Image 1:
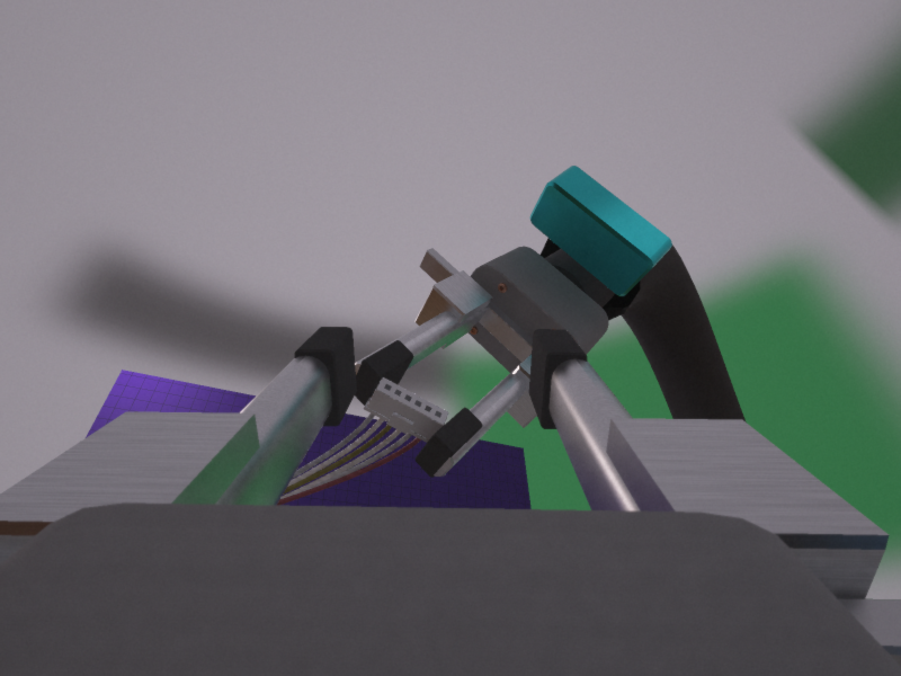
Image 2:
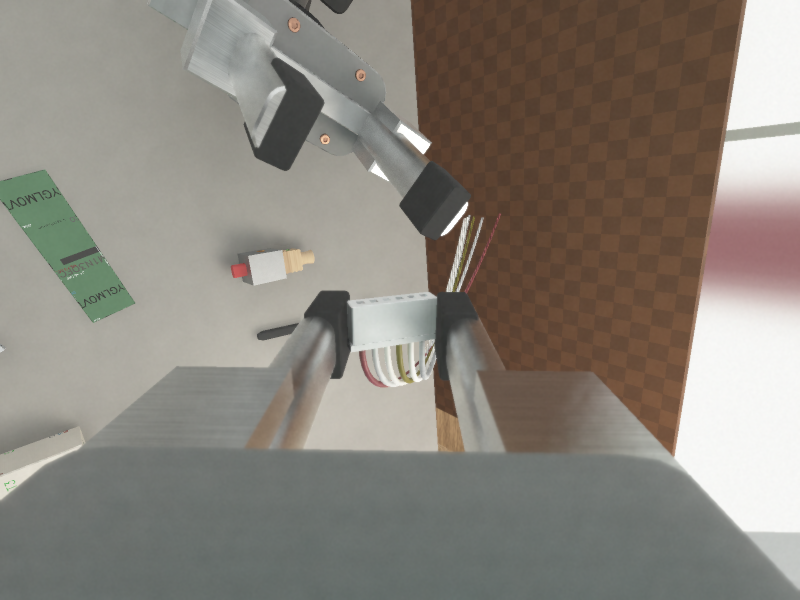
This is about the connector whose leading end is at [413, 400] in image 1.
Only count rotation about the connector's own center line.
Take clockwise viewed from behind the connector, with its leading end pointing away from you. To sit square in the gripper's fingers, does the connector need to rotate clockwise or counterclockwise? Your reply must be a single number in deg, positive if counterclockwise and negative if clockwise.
22.2
